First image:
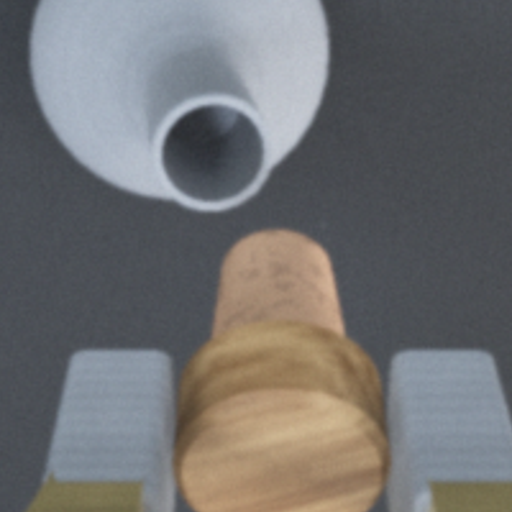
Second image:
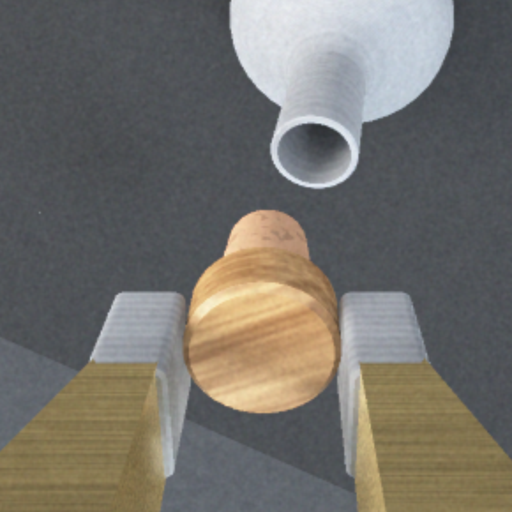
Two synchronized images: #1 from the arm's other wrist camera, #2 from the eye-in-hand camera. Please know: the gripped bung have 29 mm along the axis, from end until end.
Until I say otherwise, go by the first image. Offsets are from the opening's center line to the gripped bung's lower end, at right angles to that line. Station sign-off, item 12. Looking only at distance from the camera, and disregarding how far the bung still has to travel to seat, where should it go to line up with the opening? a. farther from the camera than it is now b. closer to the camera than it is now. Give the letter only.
b
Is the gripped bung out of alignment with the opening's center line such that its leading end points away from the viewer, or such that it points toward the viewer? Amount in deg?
toward, 11 degrees
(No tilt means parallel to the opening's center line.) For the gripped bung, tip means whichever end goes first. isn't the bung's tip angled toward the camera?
yes
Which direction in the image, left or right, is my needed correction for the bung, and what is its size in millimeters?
Left, 2.8 mm
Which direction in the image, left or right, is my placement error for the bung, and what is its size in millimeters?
Right, 2.8 mm
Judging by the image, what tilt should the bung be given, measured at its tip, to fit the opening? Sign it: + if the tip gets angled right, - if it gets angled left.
-12°
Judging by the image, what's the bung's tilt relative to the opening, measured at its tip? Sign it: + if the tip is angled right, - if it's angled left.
12°
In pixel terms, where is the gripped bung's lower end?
[276, 273]
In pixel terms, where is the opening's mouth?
[213, 153]
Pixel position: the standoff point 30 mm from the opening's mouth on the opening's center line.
[238, 234]
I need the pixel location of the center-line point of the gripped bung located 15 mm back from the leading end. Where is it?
[278, 365]
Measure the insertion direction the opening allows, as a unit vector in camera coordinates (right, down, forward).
[-0.14, -0.27, 0.95]
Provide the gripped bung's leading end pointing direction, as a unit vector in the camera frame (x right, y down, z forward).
[0.00, -0.50, 0.87]
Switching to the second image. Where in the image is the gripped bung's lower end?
[267, 244]
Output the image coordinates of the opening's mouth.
[314, 154]
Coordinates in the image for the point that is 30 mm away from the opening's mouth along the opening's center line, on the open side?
[294, 254]
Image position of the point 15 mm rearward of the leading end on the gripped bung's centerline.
[265, 294]
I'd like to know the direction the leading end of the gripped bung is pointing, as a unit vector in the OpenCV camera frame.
[0.00, -0.38, 0.92]
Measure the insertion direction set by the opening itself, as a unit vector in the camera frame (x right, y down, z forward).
[0.14, -0.59, 0.80]
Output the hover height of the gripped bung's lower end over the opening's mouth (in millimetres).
32.6 mm
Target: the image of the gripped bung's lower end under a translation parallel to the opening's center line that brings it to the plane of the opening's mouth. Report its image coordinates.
[294, 136]
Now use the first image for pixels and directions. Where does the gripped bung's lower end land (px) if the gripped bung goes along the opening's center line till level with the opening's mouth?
[240, 178]
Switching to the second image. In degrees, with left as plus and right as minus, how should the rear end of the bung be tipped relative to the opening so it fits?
+6°
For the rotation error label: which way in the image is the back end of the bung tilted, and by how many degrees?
Right, 6°
